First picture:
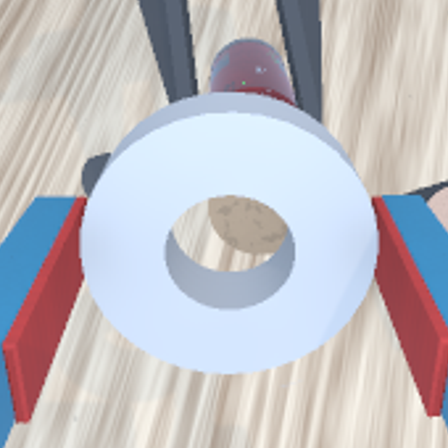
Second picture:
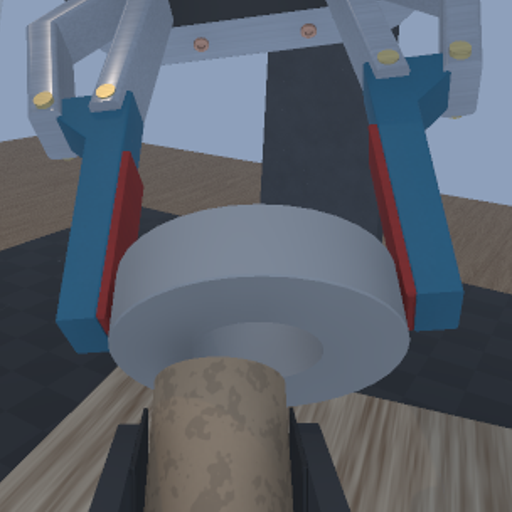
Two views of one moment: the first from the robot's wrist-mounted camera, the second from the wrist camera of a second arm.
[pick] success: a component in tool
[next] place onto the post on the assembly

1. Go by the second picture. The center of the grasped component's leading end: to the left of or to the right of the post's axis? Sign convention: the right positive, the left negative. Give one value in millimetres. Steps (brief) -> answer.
Leading end at [257, 352], post at [219, 385]
Gap along the axis ≈ 5.2 mm
Pushed straight on, it lands at [258, 384]
Its miss has a component of 38.9 px to the right
Scale that way ≈ 6.21 px/mm
Offset = 38.9 / 6.21 = 6.3 mm
Answer: 6.3
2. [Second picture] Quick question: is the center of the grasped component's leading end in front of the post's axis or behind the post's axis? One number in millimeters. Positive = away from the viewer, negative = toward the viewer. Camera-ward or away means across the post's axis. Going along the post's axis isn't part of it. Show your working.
The second picture: leading end at [257, 352], post at [219, 385]
The first picture: leading end at [230, 221], post at [262, 207]
Let g be the gap along the axis, d the offset away from the second picture's camera, and s the offset to the right in the second picture
s ≈ 6.3 mm
In the second picture it looks 5.1 mm out along the axis: 0.93 g - 0.38 d + 0.01 s = 5.1
In the first picture it looks 1.9 mm out along the axis: 0.45 g + 0.89 d + 0.02 s = 1.9
Solving: g = 5.2 mm, d = -0.6 mm
Answer: -0.6
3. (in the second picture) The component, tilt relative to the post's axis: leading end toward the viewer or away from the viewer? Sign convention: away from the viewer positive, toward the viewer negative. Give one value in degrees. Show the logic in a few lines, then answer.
Leading end at [257, 352]
10 mm back along its center line: [255, 298]
If it were straight, that would be at [255, 298]
The difference has a component of 0.3 px toward the viewer
At about 2.85 px/mm, that's 0.3 / 2.85 = 0.1 mm
Its rear end leans asin(0.1 / 10) = 1° that way, so its leading end points away from the viewer
Answer: 1
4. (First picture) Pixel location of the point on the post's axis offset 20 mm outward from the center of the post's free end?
[268, 262]
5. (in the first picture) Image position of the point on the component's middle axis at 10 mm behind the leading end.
[230, 248]
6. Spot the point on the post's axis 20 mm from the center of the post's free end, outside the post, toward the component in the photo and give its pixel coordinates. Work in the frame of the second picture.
[220, 276]
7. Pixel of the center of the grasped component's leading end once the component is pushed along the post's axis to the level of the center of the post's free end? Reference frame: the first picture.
[230, 208]
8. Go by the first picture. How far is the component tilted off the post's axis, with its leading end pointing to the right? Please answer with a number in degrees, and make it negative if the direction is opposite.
0
